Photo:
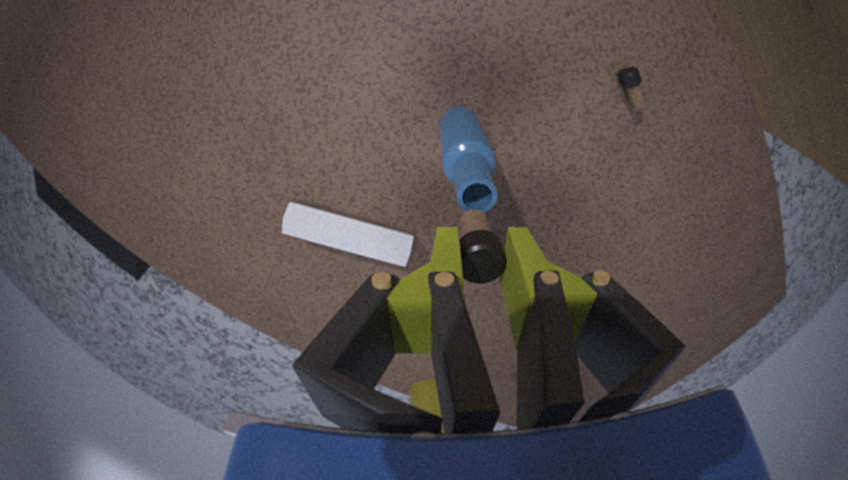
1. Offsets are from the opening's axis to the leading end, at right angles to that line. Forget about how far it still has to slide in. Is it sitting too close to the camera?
No
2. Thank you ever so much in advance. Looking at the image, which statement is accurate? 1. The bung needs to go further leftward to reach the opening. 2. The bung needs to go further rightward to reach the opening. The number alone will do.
2
